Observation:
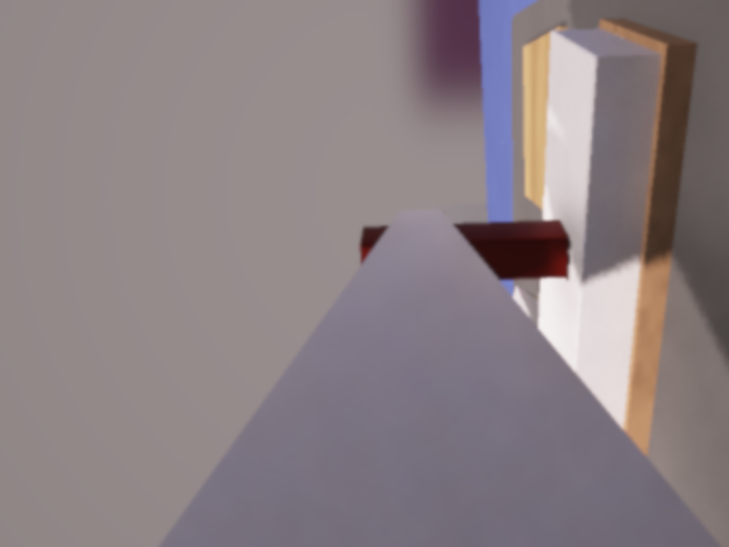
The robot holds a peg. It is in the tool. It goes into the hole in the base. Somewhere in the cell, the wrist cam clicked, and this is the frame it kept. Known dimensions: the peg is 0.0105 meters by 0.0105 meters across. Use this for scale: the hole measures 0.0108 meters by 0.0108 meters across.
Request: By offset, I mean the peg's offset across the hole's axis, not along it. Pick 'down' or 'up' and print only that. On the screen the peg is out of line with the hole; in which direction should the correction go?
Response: down
